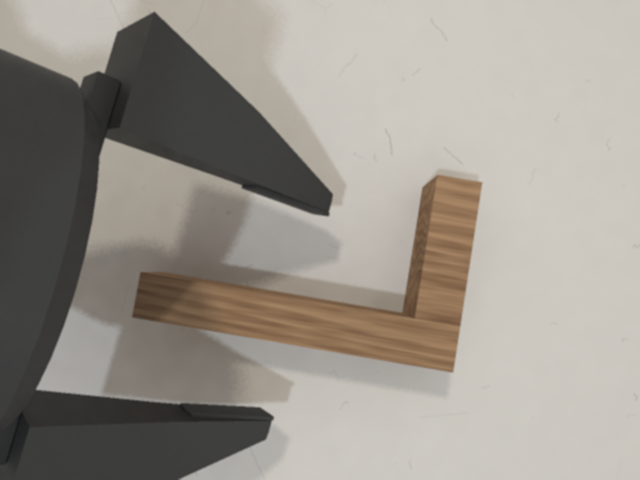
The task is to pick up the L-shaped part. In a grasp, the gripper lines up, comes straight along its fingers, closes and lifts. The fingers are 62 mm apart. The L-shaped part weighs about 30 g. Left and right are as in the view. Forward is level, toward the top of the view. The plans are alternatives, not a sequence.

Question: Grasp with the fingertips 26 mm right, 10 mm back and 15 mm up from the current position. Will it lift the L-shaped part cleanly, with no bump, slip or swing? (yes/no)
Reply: no

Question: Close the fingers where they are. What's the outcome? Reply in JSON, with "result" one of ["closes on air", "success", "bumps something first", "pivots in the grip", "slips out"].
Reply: {"result": "success"}

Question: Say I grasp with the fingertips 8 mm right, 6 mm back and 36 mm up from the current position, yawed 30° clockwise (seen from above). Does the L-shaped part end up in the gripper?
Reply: No.

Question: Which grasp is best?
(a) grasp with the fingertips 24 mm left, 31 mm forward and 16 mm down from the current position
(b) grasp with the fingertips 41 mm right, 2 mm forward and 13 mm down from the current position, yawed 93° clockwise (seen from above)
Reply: (b)

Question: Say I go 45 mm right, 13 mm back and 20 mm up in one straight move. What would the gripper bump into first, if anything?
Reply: Nothing

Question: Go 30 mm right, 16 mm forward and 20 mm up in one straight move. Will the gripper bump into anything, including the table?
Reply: No.

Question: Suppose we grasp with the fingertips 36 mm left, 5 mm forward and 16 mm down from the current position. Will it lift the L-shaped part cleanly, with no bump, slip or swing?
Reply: Yes.

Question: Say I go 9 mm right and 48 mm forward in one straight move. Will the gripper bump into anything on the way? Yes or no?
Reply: Yes

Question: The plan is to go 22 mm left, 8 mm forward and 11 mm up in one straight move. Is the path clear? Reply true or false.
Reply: true

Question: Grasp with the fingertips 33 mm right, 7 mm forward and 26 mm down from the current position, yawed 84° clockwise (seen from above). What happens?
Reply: A finger hits the table on the way in.
